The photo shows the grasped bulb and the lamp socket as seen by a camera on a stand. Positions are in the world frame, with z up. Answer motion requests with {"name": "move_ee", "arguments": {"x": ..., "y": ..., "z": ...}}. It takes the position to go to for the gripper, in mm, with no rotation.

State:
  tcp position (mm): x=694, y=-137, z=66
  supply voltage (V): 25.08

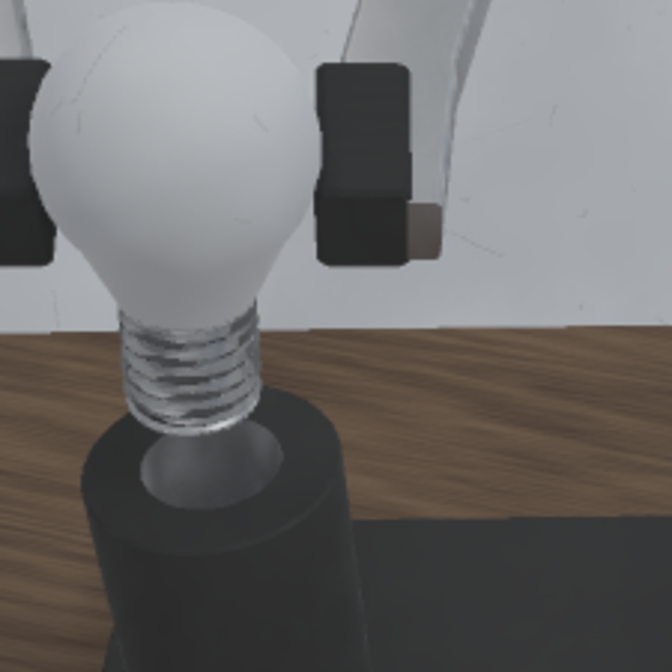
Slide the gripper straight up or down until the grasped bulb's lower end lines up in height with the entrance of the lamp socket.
{"name": "move_ee", "arguments": {"x": 694, "y": -137, "z": 49}}

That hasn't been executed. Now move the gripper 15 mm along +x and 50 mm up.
{"name": "move_ee", "arguments": {"x": 709, "y": -137, "z": 116}}
